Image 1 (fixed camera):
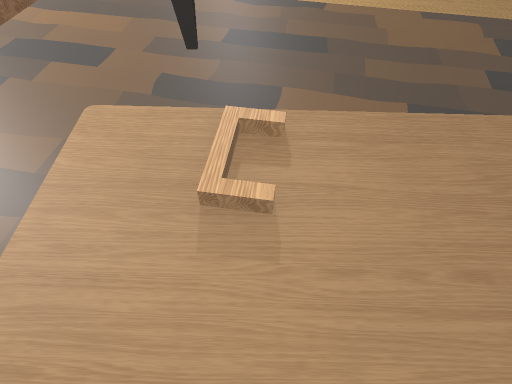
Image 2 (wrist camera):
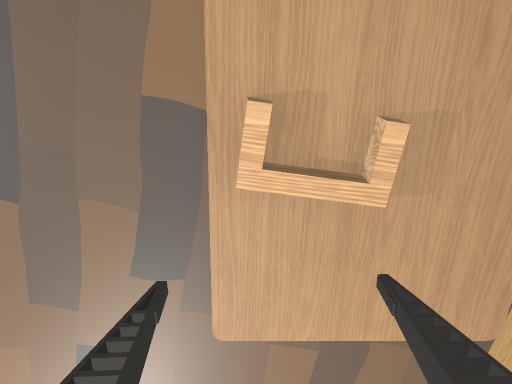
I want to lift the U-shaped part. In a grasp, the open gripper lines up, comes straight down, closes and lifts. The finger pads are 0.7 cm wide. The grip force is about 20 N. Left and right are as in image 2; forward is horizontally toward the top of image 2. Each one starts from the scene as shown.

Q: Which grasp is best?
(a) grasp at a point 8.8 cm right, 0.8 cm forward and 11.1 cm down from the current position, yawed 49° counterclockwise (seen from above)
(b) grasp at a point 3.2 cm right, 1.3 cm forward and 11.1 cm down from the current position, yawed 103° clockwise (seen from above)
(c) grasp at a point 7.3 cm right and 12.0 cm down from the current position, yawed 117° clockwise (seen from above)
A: (b)

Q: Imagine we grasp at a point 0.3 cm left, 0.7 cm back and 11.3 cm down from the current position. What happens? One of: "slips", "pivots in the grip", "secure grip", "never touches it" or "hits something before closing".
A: never touches it

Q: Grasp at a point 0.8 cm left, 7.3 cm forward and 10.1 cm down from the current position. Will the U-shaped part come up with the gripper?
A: No.

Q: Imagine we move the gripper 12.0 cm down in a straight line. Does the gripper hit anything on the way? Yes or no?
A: Yes

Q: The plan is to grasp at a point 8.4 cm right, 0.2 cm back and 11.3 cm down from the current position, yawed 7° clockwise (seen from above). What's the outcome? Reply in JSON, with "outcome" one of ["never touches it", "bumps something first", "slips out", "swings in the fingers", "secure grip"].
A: {"outcome": "bumps something first"}

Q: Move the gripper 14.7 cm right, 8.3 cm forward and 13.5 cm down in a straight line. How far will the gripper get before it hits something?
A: About 19.8 cm

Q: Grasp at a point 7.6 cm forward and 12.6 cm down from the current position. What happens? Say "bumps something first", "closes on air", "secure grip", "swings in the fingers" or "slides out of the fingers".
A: bumps something first
